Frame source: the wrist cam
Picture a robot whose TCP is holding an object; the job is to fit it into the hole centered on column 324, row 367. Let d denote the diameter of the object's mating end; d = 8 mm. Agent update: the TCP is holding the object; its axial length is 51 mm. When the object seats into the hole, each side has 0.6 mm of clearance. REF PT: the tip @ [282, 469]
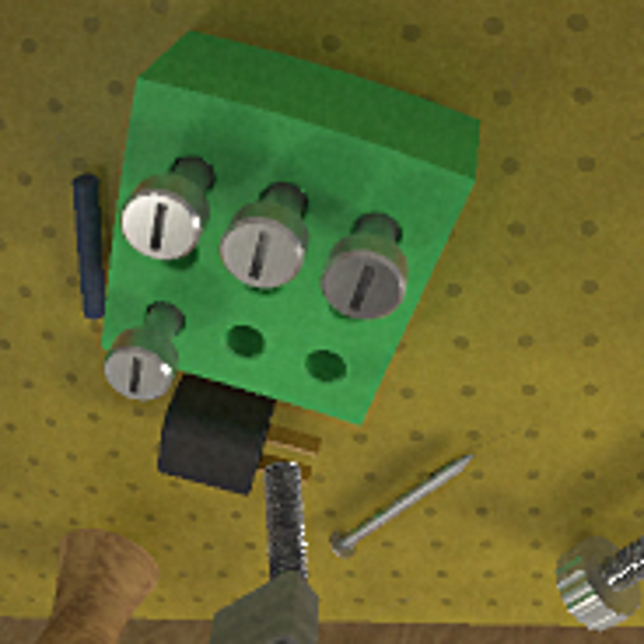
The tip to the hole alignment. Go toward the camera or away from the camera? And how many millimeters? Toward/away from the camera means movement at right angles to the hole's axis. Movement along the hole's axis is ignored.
8.4 mm toward
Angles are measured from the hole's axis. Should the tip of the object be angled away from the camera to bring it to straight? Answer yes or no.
yes
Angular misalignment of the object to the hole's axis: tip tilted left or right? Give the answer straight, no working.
left
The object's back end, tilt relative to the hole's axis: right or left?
right
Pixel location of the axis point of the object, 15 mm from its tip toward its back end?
[285, 534]
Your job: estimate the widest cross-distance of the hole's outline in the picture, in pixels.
41
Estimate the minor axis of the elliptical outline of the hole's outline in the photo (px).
30
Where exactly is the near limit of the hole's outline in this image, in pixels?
[328, 352]
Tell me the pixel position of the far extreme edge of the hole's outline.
[320, 381]
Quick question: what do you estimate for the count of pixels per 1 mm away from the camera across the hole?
3.3
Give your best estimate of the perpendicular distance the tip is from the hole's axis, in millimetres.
8.9
